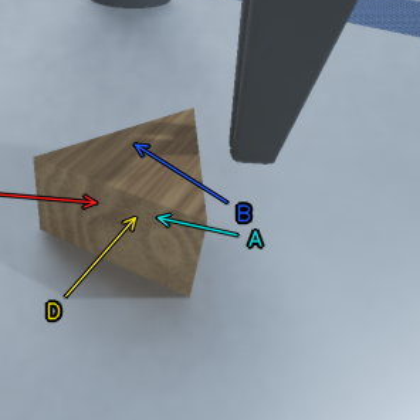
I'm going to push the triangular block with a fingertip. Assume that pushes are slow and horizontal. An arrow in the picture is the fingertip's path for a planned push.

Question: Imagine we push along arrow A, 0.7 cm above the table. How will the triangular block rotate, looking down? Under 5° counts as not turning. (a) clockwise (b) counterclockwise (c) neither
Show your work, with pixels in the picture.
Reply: The push goes from (237, 235) to (158, 217).
In the picture, it goes mostly left.
The center of mass is at (140, 193). Projected to the push's height, it's at (138, 214).
The push's line passes through the center of mass.
Pushing left, through the center of mass, slides it with almost no turn.
Answer: c
